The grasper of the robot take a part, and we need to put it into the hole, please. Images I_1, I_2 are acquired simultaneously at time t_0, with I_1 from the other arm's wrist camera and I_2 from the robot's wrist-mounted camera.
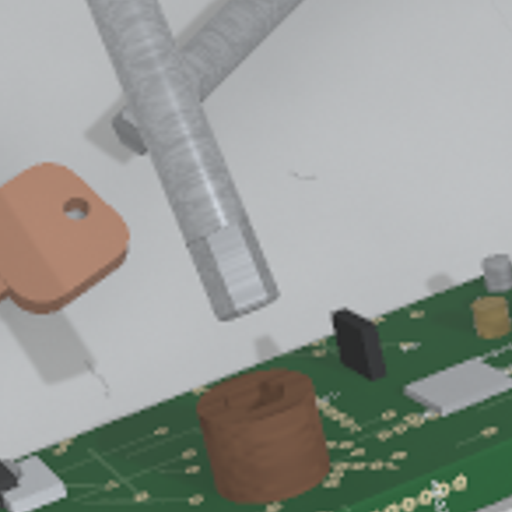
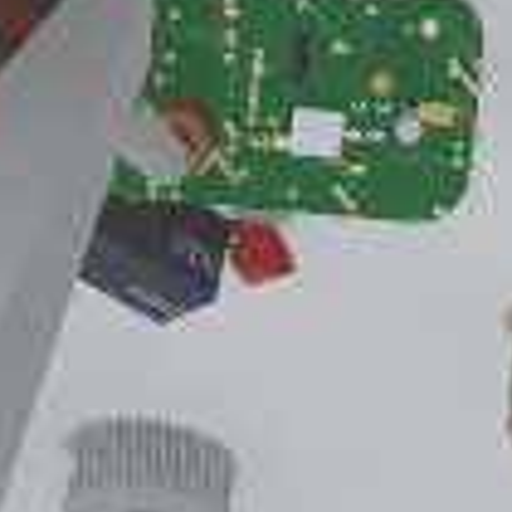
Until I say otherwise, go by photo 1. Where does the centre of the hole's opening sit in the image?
(254, 395)
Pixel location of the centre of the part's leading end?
(250, 311)
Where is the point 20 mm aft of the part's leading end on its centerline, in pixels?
(186, 156)
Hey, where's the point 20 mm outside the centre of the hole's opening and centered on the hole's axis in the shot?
(217, 242)
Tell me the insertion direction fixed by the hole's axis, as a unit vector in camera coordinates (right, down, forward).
[0.25, 0.91, 0.34]
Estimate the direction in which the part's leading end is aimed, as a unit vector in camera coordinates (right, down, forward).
[0.37, 0.92, -0.11]
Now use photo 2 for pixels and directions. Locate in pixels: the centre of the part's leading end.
(170, 164)
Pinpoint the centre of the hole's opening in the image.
(173, 146)
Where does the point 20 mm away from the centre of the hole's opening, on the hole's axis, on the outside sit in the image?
(147, 182)
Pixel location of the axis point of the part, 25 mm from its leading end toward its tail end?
(148, 142)
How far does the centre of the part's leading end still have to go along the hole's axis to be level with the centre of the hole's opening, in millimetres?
10.4 mm
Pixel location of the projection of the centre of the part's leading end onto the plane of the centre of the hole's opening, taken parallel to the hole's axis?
(183, 146)
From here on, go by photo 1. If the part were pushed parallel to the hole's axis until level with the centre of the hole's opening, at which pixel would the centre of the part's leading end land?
(268, 389)
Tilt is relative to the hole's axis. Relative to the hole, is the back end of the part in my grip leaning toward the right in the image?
No
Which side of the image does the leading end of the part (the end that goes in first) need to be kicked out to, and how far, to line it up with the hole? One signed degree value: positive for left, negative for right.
9°
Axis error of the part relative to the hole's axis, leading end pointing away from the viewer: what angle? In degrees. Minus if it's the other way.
-25
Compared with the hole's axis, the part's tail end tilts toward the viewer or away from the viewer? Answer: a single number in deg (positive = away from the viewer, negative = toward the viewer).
+25
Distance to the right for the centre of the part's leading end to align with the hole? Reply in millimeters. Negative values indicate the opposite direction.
-1.9
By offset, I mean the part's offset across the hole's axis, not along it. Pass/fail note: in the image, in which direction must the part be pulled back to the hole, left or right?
Left
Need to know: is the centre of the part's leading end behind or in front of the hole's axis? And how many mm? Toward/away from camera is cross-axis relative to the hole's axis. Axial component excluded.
0.8 mm behind
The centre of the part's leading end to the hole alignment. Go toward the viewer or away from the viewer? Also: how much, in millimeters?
0.8 mm toward
